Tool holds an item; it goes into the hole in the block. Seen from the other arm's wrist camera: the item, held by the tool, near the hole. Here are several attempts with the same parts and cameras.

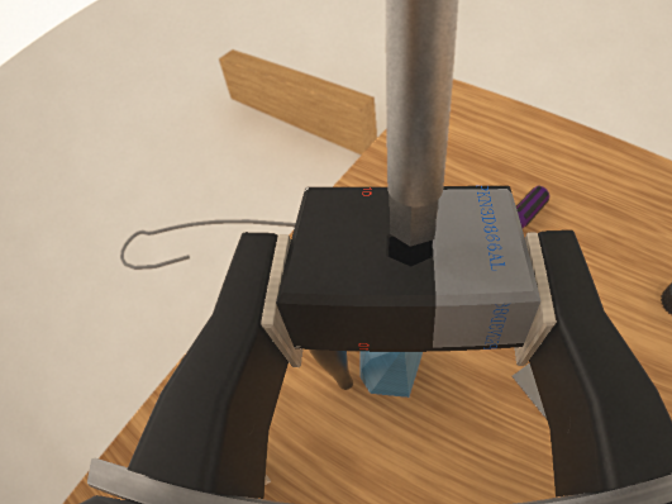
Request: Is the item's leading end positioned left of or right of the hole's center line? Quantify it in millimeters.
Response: right, 0.5 mm

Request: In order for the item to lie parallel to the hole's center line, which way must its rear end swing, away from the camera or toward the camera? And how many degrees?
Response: away, 2.2°
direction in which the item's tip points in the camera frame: [-0.02, 0.77, 0.63]
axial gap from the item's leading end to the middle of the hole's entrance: 5.6 mm

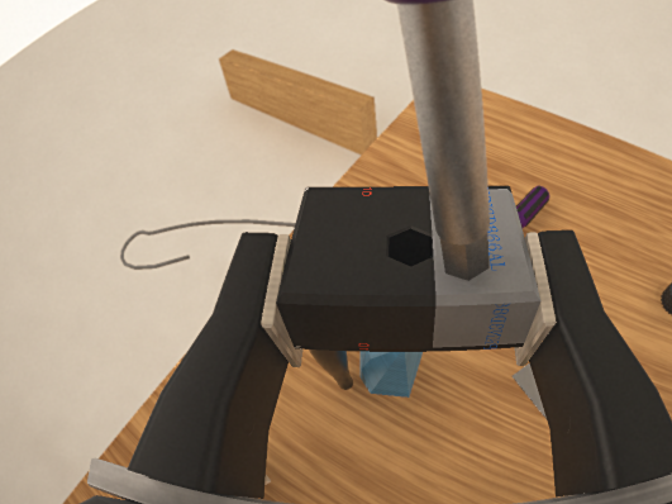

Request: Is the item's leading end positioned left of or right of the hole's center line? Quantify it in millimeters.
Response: right, 10.4 mm

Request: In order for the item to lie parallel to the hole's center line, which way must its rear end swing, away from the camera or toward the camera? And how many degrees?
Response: away, 0.9°
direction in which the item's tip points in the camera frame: [0.16, 0.79, 0.60]
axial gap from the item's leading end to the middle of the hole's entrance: 0.7 mm

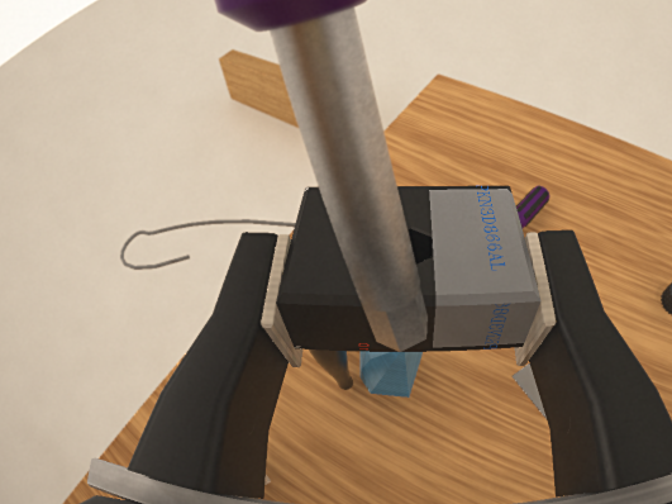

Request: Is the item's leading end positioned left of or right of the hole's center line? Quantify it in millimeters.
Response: left, 1.5 mm

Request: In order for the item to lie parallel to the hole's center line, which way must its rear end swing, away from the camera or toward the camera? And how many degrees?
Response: toward, 8.0°
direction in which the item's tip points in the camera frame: [0.19, 0.86, 0.48]
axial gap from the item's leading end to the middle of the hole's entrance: 1.0 mm

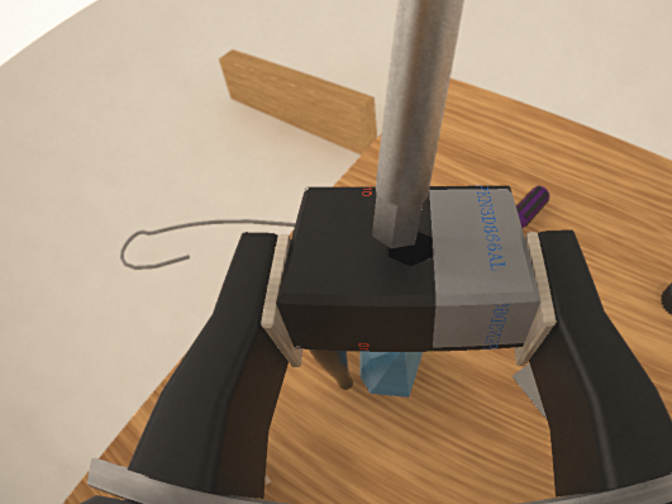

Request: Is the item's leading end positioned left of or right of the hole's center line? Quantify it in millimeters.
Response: left, 2.9 mm

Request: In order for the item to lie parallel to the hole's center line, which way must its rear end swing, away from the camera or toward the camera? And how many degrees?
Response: toward, 5.2°
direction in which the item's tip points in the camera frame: [-0.13, 0.84, 0.52]
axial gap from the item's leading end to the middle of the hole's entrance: 3.5 mm

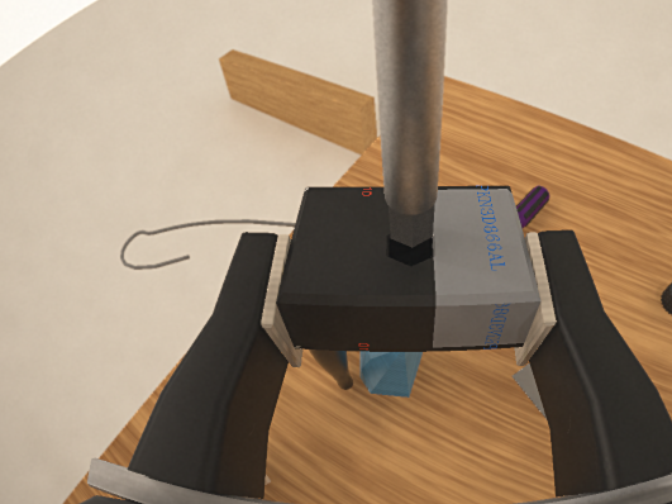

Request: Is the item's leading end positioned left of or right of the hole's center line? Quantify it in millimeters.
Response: 0.0 mm

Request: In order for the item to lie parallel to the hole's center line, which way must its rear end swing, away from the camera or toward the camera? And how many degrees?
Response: away, 7.9°
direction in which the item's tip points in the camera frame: [0.01, 0.71, 0.71]
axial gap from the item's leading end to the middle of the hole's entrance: 2.5 mm

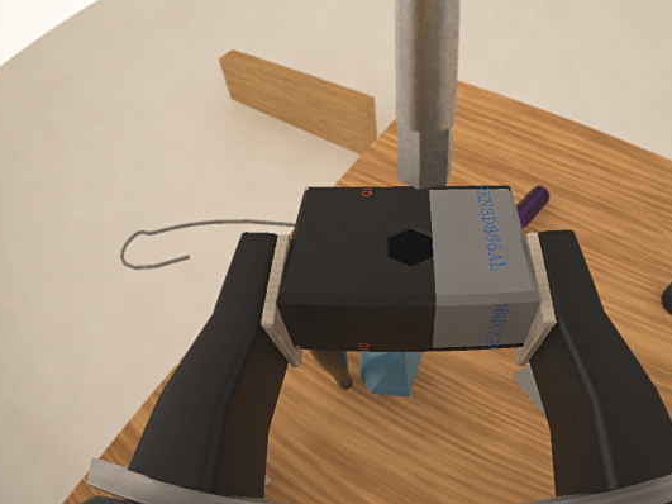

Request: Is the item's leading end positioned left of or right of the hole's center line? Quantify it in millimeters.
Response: right, 2.2 mm

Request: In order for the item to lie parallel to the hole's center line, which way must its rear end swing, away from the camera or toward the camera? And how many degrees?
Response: toward, 8.0°
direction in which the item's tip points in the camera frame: [0.00, 0.87, 0.48]
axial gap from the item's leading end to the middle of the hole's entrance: 17.2 mm

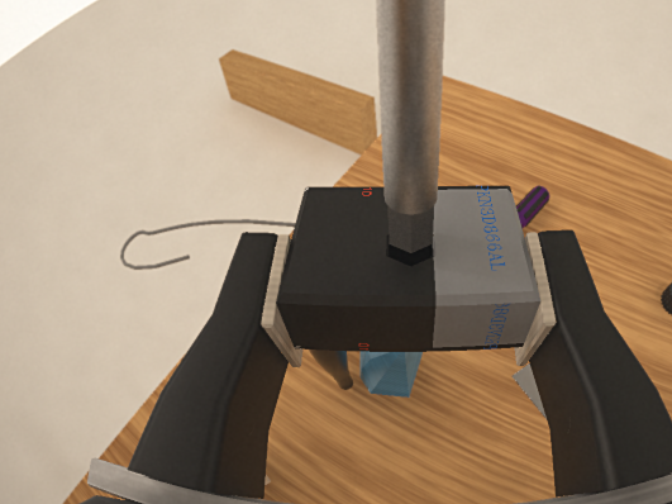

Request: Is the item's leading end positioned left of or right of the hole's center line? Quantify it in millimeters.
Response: 0.0 mm

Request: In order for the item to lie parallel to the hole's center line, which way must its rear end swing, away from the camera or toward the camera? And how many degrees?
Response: 0.0°
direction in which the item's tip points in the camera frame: [0.01, 0.80, 0.60]
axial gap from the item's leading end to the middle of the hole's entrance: 2.3 mm

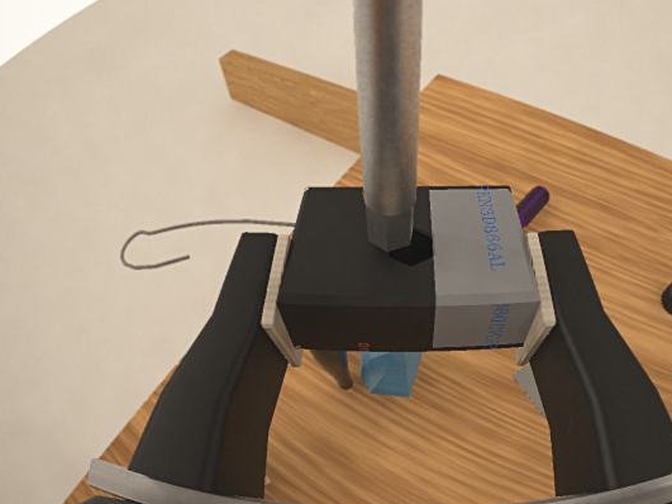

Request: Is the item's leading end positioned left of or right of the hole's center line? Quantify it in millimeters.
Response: left, 3.7 mm

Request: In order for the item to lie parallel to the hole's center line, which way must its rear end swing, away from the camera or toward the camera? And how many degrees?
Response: away, 2.4°
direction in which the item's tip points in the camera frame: [-0.01, 0.77, 0.63]
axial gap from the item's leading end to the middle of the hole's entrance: 1.7 mm
